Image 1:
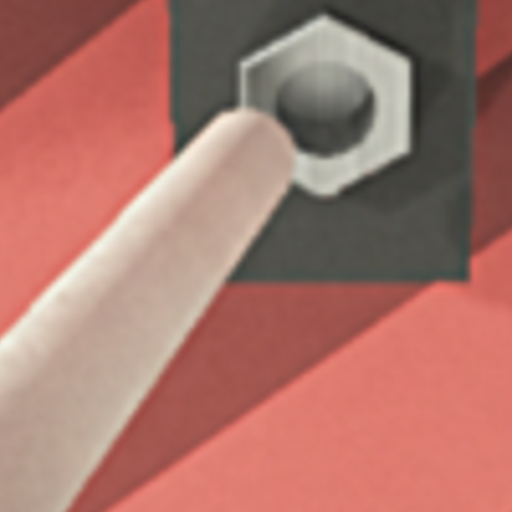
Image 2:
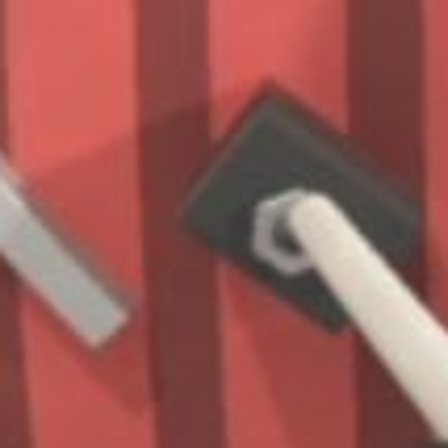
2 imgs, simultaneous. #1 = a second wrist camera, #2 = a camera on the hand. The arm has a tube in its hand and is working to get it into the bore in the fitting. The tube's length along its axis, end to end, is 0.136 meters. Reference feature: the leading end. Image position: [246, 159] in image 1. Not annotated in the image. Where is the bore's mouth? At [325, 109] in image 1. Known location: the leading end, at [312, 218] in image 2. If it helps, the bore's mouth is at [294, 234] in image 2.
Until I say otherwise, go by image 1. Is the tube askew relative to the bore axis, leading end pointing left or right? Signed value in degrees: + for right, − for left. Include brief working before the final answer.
Leading end at [246, 159]
50 mm back along its center line: [156, 269]
If it were straight, that would be at [246, 368]
The difference has a component of 84.5 px left
At about 12.37 px/mm, that's 84.5 / 12.37 = 6.8 mm
Its tail end leans asin(6.8 / 50) = 8° that way, so its leading end points right
Final answer: 8
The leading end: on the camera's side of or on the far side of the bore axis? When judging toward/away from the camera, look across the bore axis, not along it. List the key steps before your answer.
Image 1: leading end at [246, 159], bore at [325, 109]
Image 2: leading end at [312, 218], bore at [294, 234]
Let g be the gap along the axis, d the offset away from image 1's camera, and s the offset to the right in image 1
s ≈ -8.3 mm
In image 1 it looks 4.2 mm out along the axis: 0.32 g + 0.95 d + 0.05 s = 4.2
In image 2 it looks -3.6 mm out along the axis: 0.32 g - 0.5 d + 0.81 s = -3.6
Solving: g = 11.4 mm, d = 1.0 mm
Final answer: far side
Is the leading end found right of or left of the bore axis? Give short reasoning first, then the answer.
Leading end at [246, 159], bore at [325, 109]
Gap along the axis ≈ 11.4 mm
Pushed straight in, it lands at [245, 122]
Its miss has a component of 79.9 px left
Scale that way ≈ 9.67 px/mm
Offset = 79.9 / 9.67 = 8.3 mm
Final answer: left
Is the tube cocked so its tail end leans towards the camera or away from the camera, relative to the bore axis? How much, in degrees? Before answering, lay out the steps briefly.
Leading end at [246, 159]
50 mm back along its center line: [156, 269]
If it were straight, that would be at [246, 368]
The difference has a component of 97.7 px towards the camera
At about 11.33 px/mm, that's 97.7 / 11.33 = 8.6 mm
Its tail end leans asin(8.6 / 50) = 10° that way, so its leading end points away from the camera
Final answer: 10 deg towards
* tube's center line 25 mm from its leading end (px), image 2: [341, 255]
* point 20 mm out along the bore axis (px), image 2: [292, 264]
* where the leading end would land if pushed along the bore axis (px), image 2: [312, 202]
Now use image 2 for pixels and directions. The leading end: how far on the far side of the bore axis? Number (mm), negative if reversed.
-7.5
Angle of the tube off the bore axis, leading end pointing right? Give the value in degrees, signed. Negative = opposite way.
-13
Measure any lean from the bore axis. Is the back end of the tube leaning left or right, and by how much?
Right, 13°
